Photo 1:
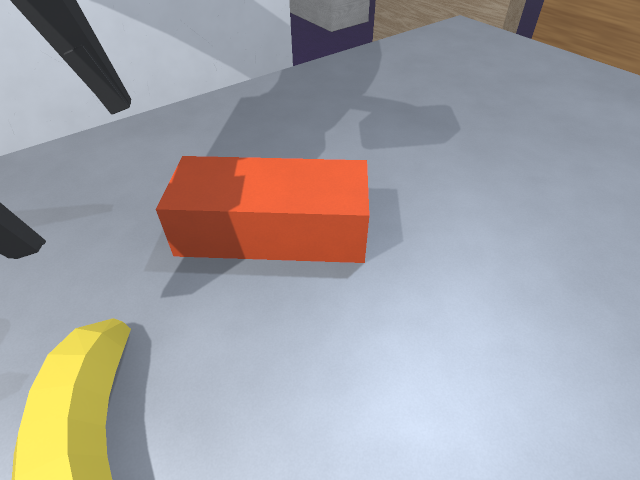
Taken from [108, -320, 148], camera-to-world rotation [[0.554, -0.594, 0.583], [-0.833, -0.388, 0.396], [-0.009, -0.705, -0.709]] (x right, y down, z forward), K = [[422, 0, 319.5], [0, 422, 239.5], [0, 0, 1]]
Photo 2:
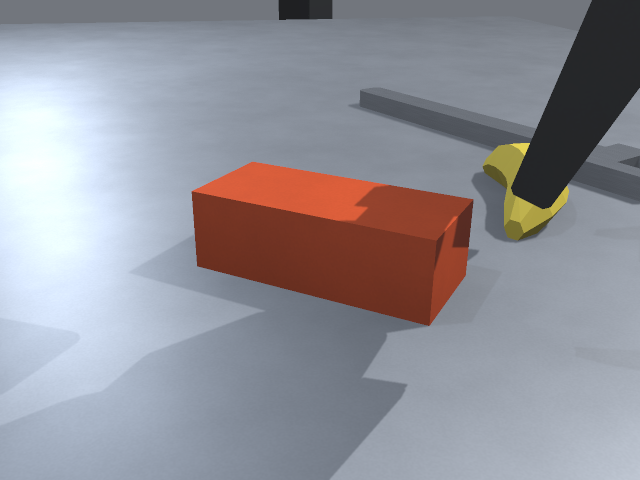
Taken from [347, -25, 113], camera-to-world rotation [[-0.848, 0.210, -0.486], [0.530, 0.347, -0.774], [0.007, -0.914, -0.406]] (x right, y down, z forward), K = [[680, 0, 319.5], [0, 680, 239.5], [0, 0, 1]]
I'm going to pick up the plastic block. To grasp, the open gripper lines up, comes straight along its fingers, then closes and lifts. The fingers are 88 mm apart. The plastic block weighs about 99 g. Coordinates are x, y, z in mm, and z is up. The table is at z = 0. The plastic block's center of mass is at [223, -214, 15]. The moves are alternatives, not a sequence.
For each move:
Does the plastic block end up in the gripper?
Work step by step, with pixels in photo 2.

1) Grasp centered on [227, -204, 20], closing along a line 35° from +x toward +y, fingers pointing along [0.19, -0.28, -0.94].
Open fingertips: [279, 285] and [378, 191]
Their height above the table: 20 mm
Way in: clear.
The fingers overlap it by 12 mm from their tips.
Width at the pads: 41 mm
Once gripped, the pads press on it about 5° from head-on.
Weight: about 99 g
Center of mass: [330, 234]
The pads can hold that.
Answer: Yes

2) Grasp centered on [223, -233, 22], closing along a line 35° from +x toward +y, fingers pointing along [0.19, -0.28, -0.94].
Open fingertips: [249, 243] and [347, 167]
Their height above the table: 22 mm
Way in: clear.
The fingers overlap it by 10 mm from their tips.
Width at the pads: 42 mm
Once gripped, the pads press on it about 5° from head-on.
Weight: about 99 g
Center of mass: [330, 234]
The pads can hold that.
Answer: Yes

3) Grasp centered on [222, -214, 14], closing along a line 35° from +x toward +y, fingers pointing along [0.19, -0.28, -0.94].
Open fingertips: [280, 288] and [374, 197]
Their height above the table: 14 mm
Way in: clear.
The fingers overlap it by 19 mm from their tips.
Width at the pads: 40 mm
Once gripped, the pads press on it head-on.
Weight: about 99 g
Center of mass: [330, 234]
The pads can hold that.
Answer: Yes

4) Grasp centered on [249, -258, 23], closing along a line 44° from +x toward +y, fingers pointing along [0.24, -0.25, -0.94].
Open fingertips: [163, 232] and [251, 156]
Their height above the table: 23 mm
Way in: clear.
The fingers overlap it by 9 mm from their tips.
They meet a corner or a slope.
That's too steep for friction to hold.
Answer: No

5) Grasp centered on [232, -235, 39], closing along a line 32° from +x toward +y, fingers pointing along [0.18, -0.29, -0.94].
Open fingertips: [212, 196] and [331, 131]
Their height above the table: 39 mm
Way in: clear.
Between the pads: nothing. They close 8 mm short of it.
Answer: No
